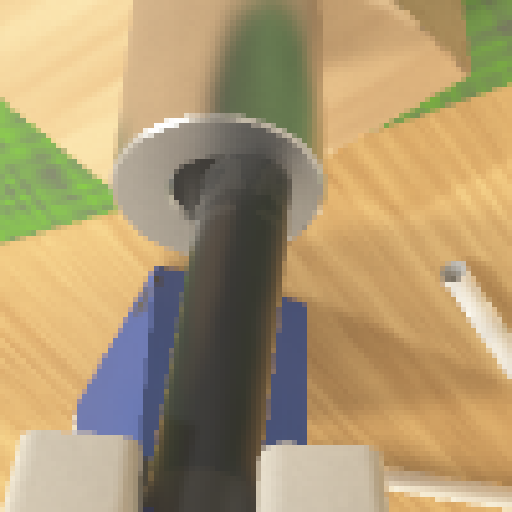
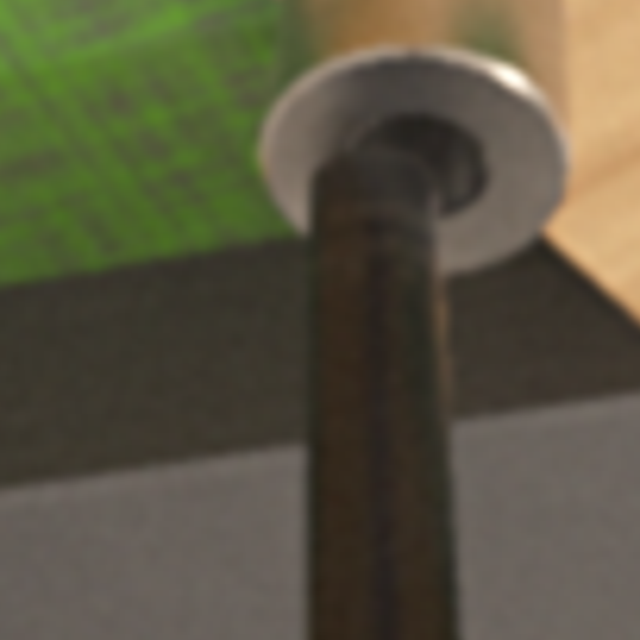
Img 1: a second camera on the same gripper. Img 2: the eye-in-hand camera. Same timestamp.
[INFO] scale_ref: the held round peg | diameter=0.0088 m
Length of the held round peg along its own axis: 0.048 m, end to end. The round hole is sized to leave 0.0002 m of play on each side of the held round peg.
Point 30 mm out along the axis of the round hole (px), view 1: (204, 442)
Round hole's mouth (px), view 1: (217, 192)
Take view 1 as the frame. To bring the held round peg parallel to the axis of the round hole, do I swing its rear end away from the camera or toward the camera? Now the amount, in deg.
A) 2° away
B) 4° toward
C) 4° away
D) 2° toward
C
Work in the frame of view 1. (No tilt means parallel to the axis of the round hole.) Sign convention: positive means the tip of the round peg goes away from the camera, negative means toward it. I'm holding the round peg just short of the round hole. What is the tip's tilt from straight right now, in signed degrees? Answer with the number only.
4
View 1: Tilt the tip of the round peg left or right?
Left
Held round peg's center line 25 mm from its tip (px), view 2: (381, 552)
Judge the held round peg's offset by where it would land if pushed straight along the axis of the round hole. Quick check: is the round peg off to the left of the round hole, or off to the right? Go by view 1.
It's off to the right.
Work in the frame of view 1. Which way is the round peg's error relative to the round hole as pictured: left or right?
Right
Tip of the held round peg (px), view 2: (372, 189)
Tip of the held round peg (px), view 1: (247, 187)
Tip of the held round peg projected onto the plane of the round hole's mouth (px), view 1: (247, 182)
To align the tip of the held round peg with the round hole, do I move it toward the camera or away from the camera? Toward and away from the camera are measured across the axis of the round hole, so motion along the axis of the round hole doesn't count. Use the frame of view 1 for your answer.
Away
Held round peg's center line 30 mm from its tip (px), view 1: (213, 423)
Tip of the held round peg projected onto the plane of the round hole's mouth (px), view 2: (373, 182)
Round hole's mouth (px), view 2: (416, 168)
